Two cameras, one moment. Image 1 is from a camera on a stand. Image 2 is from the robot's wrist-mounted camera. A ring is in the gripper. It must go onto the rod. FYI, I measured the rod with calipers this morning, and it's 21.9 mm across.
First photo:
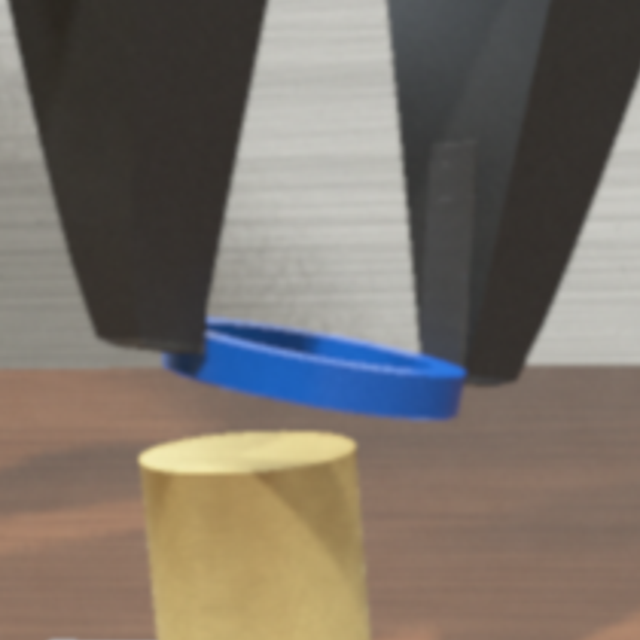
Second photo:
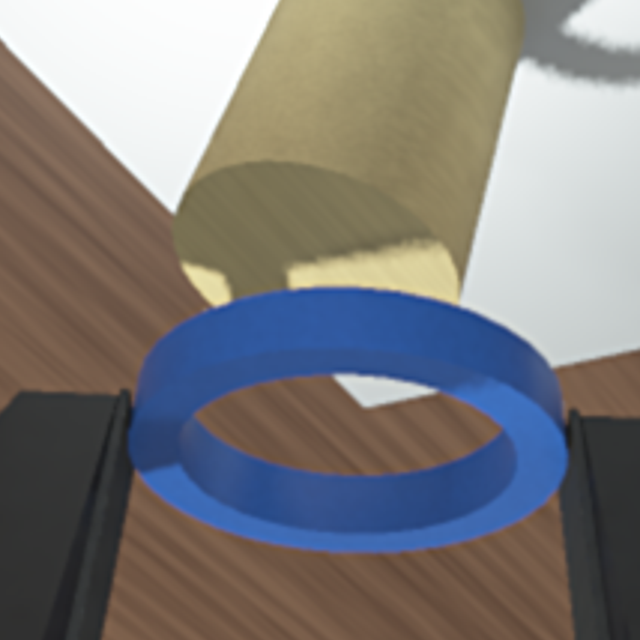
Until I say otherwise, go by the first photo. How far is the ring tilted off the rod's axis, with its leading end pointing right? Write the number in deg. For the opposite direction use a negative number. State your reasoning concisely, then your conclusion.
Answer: Leading end at [311, 390]
10 mm back along its center line: [326, 293]
If it were straight, that would be at [303, 292]
The difference has a component of 23.4 px right
At about 10.02 px/mm, that's 23.4 / 10.02 = 2.3 mm
Its tail end leans asin(2.3 / 10) = 13° that way, so its leading end points left
Answer: -13
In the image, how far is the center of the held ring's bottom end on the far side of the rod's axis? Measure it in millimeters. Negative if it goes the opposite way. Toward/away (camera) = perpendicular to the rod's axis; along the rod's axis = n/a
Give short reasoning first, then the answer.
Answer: The first photo: leading end at [311, 390], rod at [248, 451]
The second photo: leading end at [349, 400], rod at [312, 267]
Let g be the gap along the axis, d the offset away from the first photo's camera, and s the offset to the right in the first photo
s ≈ 6.9 mm
In the first photo it looks 5.8 mm out along the axis: 0.98 g + 0.18 d = 5.8
In the second photo it looks 7.9 mm out along the axis: 0.8 g - 0.56 d + 0.19 s = 7.9
Solving: g = 6.4 mm, d = -2.6 mm
Answer: -2.6
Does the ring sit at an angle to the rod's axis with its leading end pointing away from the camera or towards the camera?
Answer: Towards
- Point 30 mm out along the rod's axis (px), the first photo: [221, 156]
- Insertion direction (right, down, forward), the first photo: [0.03, 0.96, 0.28]
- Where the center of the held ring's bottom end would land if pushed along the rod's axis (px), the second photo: [371, 328]
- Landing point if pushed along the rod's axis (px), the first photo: [316, 451]
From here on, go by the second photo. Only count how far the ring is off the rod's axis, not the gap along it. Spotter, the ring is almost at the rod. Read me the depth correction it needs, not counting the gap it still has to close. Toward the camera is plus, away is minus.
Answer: +4.8 mm
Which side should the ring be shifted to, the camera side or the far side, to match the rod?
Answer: The camera side, 4.8 mm.
